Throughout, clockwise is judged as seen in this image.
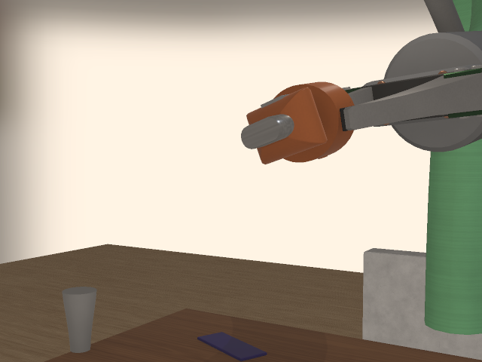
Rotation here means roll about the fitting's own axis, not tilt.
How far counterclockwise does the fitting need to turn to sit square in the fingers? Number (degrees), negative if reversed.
-12
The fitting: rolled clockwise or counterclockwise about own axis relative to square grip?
Counterclockwise
